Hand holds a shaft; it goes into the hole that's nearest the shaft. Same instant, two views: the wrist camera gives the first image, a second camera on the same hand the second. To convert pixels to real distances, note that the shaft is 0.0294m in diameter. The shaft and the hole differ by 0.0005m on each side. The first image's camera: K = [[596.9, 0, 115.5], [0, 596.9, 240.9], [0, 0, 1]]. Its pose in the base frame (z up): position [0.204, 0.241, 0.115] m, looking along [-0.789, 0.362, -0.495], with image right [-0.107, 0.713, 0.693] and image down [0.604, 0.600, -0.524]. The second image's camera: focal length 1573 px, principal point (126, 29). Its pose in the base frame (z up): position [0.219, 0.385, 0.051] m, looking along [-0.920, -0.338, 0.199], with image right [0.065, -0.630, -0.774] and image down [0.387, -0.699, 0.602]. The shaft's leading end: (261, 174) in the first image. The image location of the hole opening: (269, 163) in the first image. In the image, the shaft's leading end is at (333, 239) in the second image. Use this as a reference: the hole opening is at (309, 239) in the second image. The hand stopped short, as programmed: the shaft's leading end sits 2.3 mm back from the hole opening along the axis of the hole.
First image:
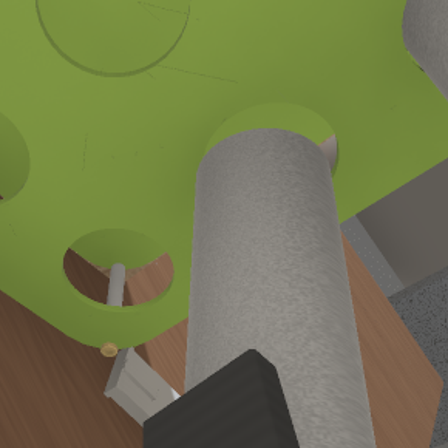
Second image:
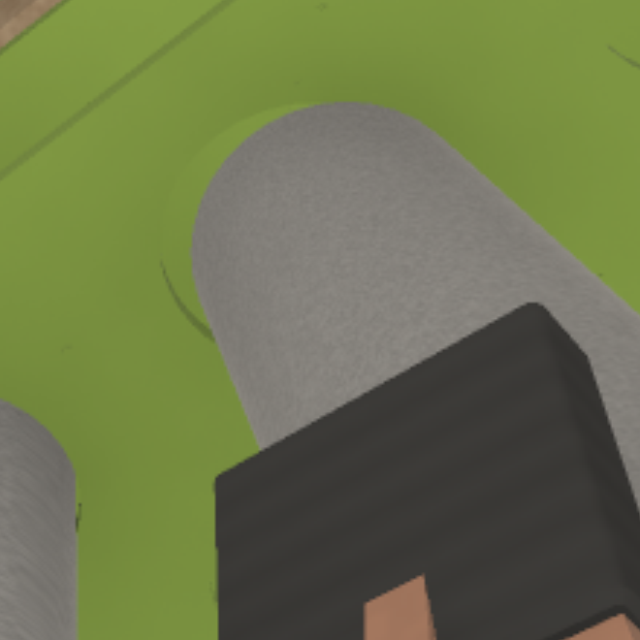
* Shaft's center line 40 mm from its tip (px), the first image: (268, 321)
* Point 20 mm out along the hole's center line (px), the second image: (342, 347)
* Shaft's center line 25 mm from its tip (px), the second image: (403, 338)
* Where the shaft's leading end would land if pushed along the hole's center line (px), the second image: (330, 228)
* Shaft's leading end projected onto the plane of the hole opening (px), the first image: (260, 169)
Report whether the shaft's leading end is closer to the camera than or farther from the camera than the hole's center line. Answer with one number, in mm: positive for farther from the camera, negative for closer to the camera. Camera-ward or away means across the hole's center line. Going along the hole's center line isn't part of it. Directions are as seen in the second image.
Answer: -1
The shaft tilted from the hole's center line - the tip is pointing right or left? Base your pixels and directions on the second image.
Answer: Left
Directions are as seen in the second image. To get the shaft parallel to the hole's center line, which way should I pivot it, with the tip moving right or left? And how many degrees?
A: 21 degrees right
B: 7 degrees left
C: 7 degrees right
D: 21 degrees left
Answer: C
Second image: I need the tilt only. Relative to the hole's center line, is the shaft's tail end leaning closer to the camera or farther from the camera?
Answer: Closer
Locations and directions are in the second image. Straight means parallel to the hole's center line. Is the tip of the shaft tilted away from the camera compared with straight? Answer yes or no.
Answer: yes
